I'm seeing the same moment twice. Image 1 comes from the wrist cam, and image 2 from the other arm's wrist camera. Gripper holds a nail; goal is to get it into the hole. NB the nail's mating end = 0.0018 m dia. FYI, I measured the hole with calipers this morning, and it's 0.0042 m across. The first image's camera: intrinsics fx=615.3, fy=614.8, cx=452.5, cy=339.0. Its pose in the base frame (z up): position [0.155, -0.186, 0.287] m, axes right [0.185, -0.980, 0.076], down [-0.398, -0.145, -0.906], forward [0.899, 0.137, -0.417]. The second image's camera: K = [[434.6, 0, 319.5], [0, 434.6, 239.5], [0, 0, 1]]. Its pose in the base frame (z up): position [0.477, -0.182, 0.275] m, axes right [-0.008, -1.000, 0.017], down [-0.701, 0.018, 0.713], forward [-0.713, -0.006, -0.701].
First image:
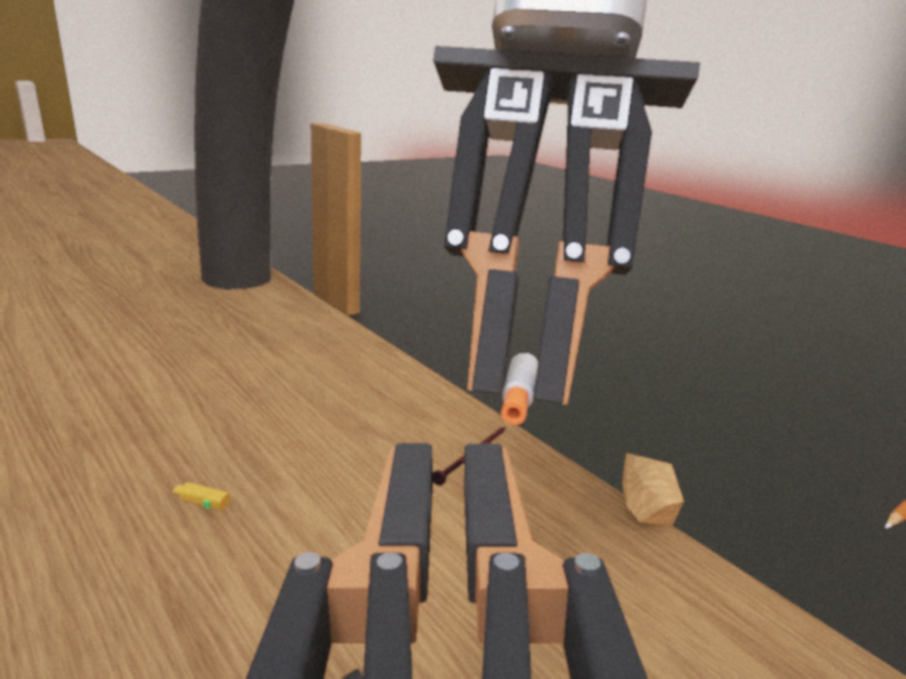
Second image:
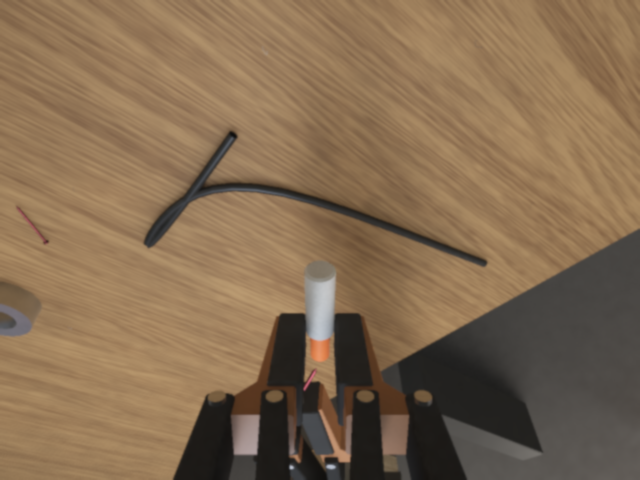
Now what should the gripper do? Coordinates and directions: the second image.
Tilt the nail's rear end 20 deg right, pivoting on its leading end. Move the nail 0.14 cm right. Then push it straight in.
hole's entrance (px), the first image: (513, 413)
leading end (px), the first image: (505, 427)
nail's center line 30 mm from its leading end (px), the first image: (454, 466)
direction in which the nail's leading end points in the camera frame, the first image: [0.51, -0.22, 0.83]
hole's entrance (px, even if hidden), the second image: (319, 353)
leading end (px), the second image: (316, 368)
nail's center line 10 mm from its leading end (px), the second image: (308, 381)
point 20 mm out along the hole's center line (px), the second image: (319, 382)
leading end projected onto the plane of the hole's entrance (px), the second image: (316, 353)
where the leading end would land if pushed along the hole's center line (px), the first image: (509, 413)
